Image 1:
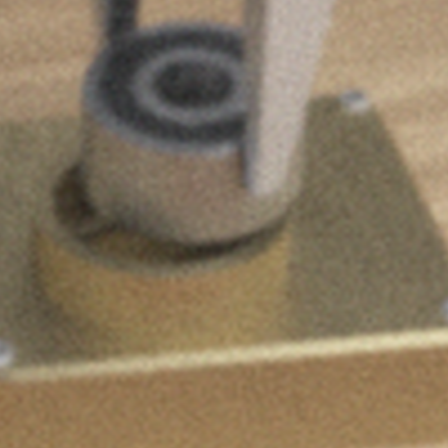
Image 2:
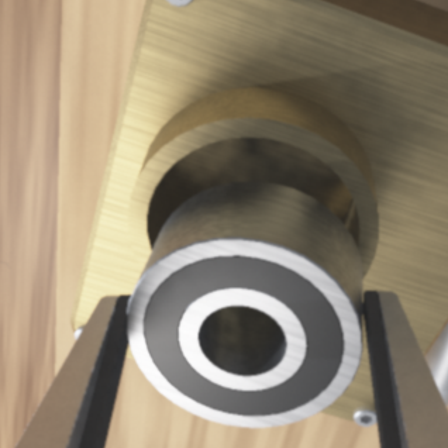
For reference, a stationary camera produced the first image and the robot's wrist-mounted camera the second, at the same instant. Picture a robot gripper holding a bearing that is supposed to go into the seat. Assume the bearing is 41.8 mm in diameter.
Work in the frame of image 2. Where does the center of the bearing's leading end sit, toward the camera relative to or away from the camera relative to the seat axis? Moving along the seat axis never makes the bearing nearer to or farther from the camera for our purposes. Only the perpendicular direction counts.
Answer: away
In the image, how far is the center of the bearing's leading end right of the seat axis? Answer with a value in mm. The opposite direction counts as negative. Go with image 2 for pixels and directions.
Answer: 2
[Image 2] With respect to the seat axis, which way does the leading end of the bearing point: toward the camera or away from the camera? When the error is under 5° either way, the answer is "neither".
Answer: neither
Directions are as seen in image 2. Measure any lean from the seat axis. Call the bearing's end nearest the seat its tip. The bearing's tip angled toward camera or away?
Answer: away
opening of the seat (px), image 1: [160, 202]
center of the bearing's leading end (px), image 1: [190, 171]
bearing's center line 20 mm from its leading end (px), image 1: [192, 88]
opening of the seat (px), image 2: [251, 234]
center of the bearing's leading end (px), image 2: [256, 277]
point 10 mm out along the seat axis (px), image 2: [248, 264]
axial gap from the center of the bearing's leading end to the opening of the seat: 4 mm
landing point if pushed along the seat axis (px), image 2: [257, 264]
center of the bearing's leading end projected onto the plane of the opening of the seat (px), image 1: [189, 189]
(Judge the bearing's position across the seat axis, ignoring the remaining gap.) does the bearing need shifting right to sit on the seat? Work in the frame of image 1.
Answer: no
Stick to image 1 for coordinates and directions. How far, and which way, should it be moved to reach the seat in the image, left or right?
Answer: 5 mm left
